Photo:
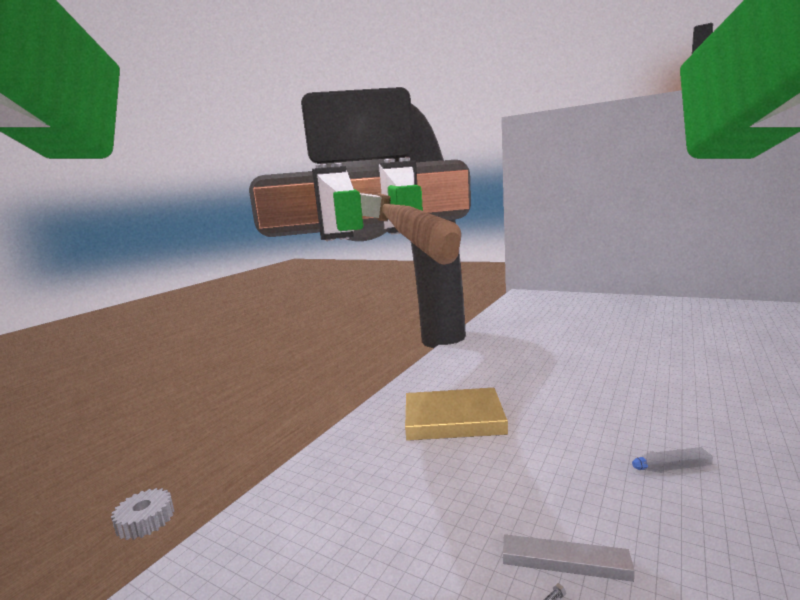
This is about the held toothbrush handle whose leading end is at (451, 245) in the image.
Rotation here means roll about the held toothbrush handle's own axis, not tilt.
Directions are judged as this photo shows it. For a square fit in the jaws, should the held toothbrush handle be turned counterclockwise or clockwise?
Counterclockwise
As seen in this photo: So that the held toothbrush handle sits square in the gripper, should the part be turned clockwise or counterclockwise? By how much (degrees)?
Counterclockwise, 12.6°
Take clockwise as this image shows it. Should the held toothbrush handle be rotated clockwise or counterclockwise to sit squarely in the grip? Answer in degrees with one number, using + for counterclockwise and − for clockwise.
+12.6
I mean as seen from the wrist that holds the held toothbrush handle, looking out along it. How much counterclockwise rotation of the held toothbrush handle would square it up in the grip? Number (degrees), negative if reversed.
-12.6
